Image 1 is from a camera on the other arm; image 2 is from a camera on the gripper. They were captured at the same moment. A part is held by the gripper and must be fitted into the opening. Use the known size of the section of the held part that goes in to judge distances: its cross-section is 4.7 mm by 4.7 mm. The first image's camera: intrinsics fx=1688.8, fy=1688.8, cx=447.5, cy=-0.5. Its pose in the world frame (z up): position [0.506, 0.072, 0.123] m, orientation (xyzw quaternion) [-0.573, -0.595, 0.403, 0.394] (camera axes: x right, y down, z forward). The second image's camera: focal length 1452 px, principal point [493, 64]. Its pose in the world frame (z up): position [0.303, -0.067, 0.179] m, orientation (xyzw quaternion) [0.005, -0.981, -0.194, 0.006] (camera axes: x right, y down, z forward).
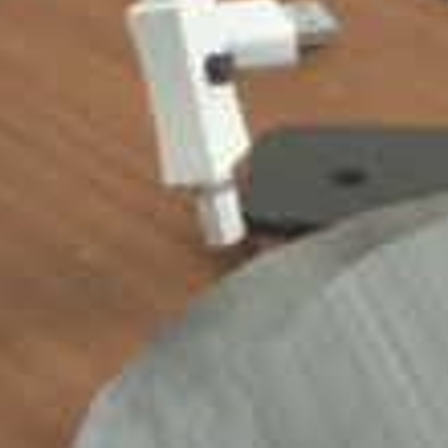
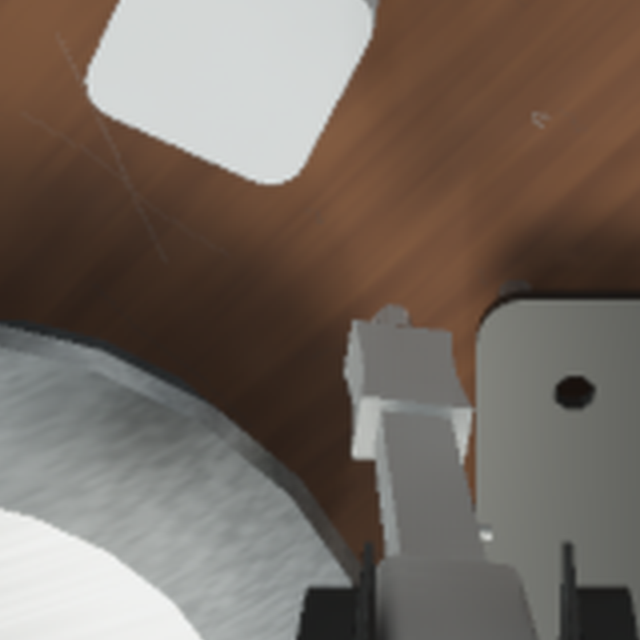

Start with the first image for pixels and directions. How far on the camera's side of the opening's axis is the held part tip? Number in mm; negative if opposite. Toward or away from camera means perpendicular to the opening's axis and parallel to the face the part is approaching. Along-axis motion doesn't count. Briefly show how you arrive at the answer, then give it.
The first image: tip at [224, 238], opening at [346, 177]
The second image: tip at [392, 321], opening at [574, 393]
Let g be the gap along the axis, d the offset away from the first image's camera, and s the offset to the right in the first image
s ≈ -16.9 mm
In the first image it looks -7.6 mm out along the axis: 0.89 g + 0.46 d + 0.02 s = -7.6
In the second image it looks -23.0 mm across the axis (right is positive): 1.0 d + 0.01 s = -23.0
Solving: g = 3.6 mm, d = -22.8 mm
=> +22.8

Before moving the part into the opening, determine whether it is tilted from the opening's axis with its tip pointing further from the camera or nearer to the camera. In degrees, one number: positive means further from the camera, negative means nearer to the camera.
-9

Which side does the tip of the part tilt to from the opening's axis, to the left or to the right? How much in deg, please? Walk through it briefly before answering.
Tip at [224, 238]
30 mm back along its center line: [175, 19]
If it were straight, that would be at [214, 25]
The difference has a component of 40.7 px to the left
At about 8.08 px/mm, that's 40.7 / 8.08 = 5.0 mm
Its back end leans asin(5.0 / 30) = 10° that way, so its tip points to the right
=> 10° right

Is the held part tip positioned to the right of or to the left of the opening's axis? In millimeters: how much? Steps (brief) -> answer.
Tip at [224, 238], opening at [346, 177]
Gap along the axis ≈ 3.6 mm
Pushed straight in, it lands at [225, 263]
Its miss has a component of 123.3 px to the left
Scale that way ≈ 7.29 px/mm
Offset = 123.3 / 7.29 = 16.9 mm
=> 16.9 mm left
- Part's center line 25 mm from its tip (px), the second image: [406, 401]
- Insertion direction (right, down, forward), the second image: [-0.01, -0.38, 0.92]
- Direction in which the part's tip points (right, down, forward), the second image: [-0.14, -0.20, 0.97]
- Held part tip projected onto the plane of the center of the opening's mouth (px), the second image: [393, 307]

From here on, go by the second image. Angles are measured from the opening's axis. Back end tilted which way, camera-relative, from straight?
Toward the camera.

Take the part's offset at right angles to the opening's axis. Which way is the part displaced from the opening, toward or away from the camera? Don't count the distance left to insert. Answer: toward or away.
toward
